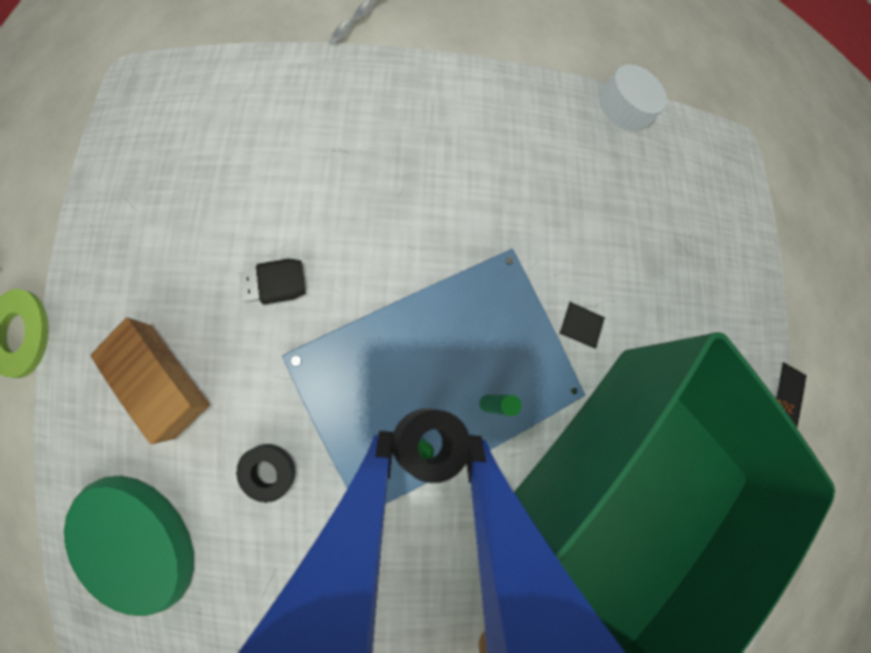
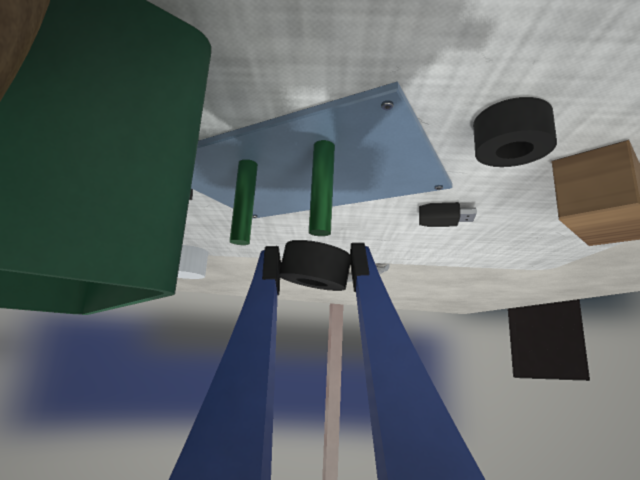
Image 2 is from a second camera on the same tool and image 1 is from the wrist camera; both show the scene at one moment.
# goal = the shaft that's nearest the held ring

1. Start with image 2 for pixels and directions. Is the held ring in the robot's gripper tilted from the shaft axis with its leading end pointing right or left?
Right

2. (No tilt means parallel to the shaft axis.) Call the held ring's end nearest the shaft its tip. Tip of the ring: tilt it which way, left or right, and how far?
8° to the left

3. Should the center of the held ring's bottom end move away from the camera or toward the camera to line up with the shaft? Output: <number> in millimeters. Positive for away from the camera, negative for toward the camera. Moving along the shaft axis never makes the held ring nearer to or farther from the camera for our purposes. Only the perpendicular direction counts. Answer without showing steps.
-4

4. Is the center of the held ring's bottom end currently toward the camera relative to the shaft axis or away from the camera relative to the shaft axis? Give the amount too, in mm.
4 mm away
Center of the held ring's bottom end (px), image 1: [425, 442]
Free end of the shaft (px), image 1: [423, 452]
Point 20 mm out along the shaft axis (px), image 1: [429, 459]
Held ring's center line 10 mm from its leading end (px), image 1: [433, 446]
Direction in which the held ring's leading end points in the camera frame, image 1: [-0.29, 0.13, 0.95]
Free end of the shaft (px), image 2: [319, 233]
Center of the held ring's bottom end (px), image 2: [318, 250]
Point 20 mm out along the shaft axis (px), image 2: [317, 284]
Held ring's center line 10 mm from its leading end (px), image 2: [313, 275]
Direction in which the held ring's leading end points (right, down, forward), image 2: [0.19, -0.94, 0.26]
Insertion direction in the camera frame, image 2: [0.05, -0.96, 0.27]
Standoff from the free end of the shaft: 6 mm
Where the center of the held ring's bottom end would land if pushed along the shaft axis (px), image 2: [319, 236]
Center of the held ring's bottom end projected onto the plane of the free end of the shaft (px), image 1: [424, 441]

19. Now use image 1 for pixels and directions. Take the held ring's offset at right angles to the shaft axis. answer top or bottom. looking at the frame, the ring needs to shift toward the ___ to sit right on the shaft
bottom
